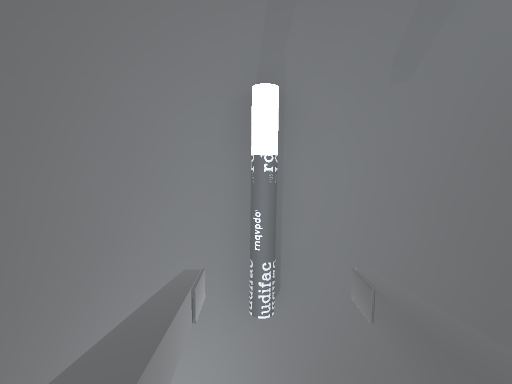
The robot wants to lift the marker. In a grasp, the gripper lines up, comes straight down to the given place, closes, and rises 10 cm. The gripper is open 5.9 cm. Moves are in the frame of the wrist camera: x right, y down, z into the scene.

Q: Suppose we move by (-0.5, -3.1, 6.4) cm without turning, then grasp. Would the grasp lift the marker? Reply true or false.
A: true
